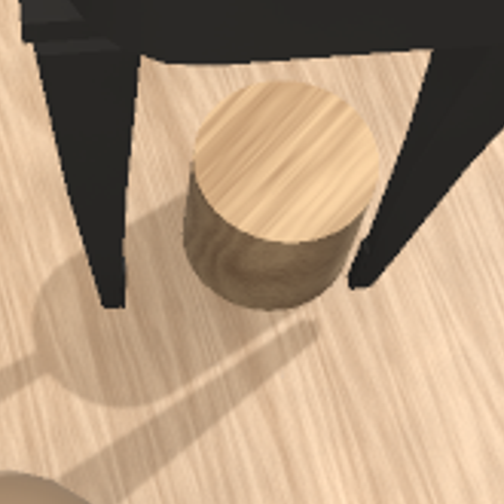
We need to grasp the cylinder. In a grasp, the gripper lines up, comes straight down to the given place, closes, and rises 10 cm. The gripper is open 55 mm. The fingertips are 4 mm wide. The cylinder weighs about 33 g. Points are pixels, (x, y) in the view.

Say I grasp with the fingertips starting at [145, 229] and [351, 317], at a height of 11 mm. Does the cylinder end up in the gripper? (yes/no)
no
